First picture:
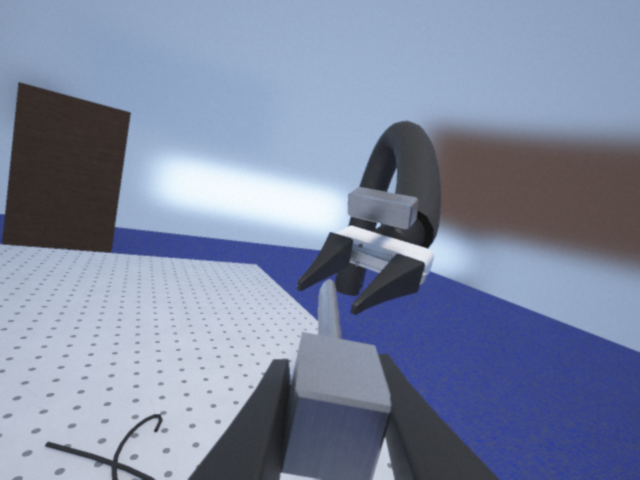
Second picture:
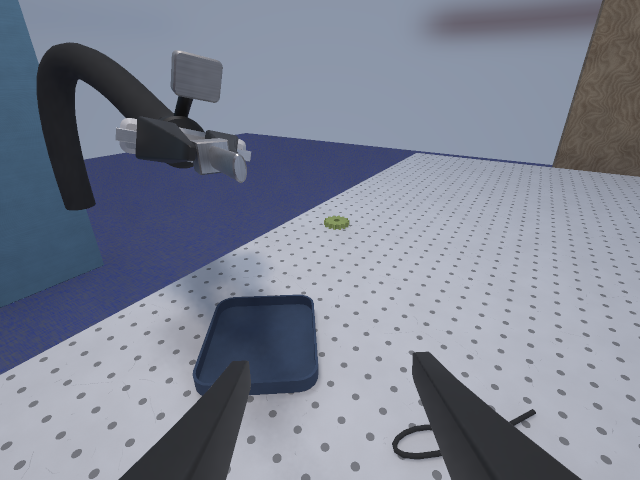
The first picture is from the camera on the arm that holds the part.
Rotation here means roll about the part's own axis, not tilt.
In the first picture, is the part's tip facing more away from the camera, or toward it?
away
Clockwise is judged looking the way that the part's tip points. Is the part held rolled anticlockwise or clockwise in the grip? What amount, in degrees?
14.8 degrees clockwise
